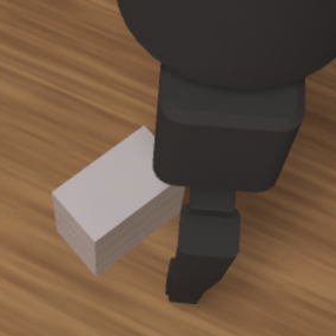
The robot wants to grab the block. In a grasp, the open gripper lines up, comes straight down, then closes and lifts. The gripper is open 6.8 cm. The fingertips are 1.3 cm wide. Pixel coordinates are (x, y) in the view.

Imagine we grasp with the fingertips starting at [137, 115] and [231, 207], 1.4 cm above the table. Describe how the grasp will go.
The fingers miss it, and close on air.
